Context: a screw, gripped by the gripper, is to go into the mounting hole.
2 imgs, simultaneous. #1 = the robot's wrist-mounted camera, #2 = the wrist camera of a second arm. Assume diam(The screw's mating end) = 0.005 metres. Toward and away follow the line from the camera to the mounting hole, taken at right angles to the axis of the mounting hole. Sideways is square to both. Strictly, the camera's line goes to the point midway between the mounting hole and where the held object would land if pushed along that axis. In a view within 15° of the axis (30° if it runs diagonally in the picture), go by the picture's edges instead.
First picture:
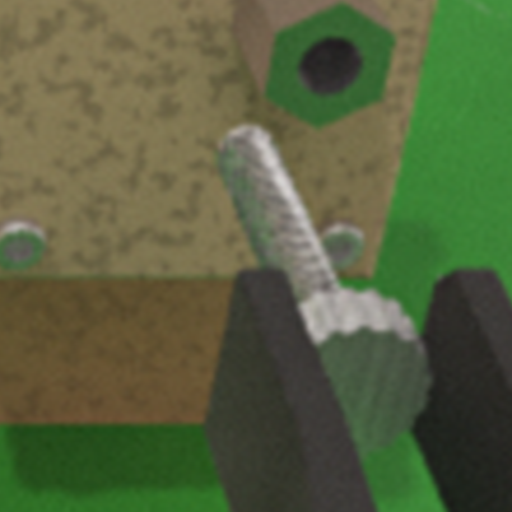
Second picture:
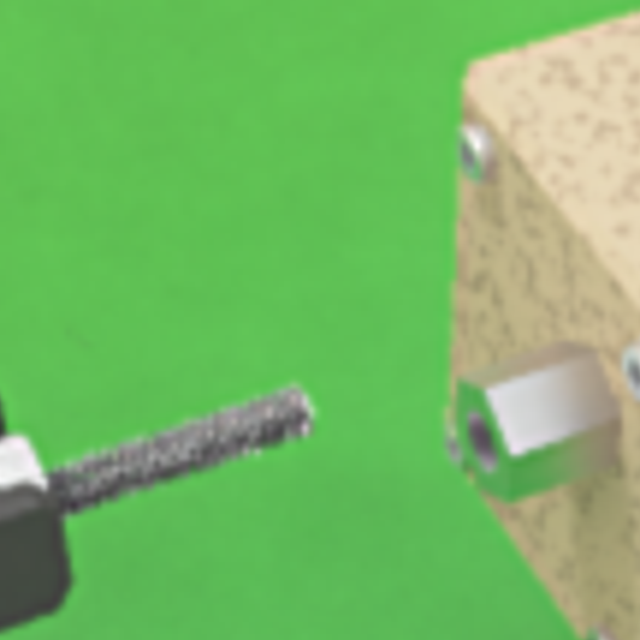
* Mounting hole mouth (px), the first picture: [330, 66]
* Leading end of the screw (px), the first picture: [244, 152]
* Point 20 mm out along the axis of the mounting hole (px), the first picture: [400, 199]
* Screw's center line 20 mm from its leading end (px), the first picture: [310, 305]
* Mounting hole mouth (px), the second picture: [481, 441]
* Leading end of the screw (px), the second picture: [303, 410]
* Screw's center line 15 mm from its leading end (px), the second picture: [154, 461]
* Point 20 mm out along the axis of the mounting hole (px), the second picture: [285, 511]
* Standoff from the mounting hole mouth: 13.0 mm
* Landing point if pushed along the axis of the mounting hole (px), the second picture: [427, 367]
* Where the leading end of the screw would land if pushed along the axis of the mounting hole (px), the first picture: [207, 67]
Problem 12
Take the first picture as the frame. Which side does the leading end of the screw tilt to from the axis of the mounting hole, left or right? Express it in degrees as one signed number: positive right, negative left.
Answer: 0.0
